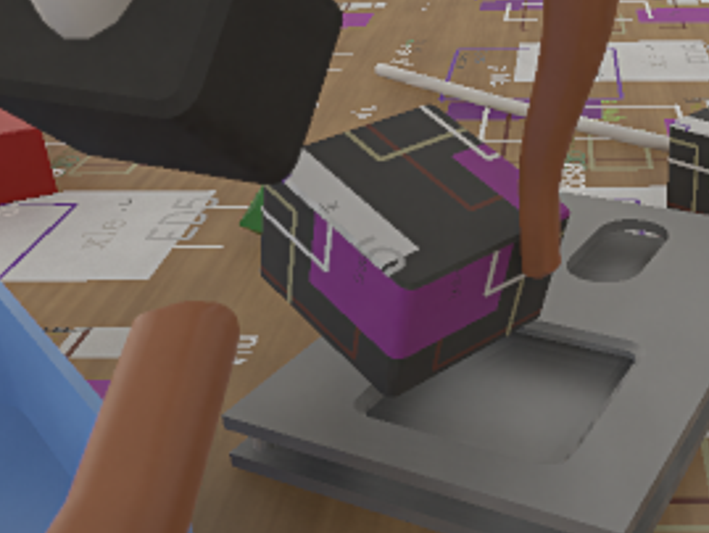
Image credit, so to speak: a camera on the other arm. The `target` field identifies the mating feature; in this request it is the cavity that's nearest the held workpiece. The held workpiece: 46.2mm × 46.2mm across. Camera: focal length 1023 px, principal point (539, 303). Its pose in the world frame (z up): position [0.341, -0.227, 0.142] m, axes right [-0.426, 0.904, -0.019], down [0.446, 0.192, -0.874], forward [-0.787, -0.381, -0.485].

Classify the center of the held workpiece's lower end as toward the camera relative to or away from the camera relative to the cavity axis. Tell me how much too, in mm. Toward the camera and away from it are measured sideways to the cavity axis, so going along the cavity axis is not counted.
Away, 7.3 mm
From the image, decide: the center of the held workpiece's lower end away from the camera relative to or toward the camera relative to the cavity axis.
Away
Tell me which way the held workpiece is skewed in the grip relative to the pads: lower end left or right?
Left
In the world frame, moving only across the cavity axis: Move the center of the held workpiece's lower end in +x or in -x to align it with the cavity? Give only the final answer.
-x
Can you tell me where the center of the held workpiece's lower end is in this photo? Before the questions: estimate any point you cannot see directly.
(402, 295)
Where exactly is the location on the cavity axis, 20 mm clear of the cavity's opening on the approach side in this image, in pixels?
(501, 299)
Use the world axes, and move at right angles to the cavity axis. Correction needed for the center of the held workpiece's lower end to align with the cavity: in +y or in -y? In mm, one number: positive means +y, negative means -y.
22.3
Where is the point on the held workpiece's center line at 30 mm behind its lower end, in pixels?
(420, 189)
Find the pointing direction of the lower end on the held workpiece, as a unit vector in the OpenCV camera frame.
[-0.21, 0.72, 0.66]
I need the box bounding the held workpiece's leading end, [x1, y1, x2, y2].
[260, 210, 539, 399]
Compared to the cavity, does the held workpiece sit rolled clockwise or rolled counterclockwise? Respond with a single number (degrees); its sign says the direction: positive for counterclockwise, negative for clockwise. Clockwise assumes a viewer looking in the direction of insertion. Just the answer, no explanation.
-17.9
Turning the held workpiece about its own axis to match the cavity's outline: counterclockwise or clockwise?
Counterclockwise
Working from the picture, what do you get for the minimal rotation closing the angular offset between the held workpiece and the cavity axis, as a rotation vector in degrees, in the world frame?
[18, -6, 0]
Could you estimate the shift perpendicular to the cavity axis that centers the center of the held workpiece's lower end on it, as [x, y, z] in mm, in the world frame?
[-5.1, 22.3, 0.0]
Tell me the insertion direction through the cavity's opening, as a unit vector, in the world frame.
[0.00, 0.00, -1.00]
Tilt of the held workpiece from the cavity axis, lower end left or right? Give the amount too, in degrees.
Left, 11.8 degrees
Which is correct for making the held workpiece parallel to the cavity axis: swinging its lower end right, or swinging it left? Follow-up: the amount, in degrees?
Right, 11.8 degrees
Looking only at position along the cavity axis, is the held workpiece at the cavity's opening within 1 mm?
No
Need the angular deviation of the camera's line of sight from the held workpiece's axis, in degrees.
47.5 degrees
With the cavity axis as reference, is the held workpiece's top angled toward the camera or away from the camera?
Toward
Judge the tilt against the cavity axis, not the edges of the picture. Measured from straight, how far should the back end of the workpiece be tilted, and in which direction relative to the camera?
14.7°, away from the camera
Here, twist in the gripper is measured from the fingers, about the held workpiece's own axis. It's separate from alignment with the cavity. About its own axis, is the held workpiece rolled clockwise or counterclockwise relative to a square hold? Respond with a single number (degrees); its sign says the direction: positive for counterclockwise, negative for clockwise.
-18.9
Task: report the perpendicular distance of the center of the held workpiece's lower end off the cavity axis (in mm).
22.9 mm
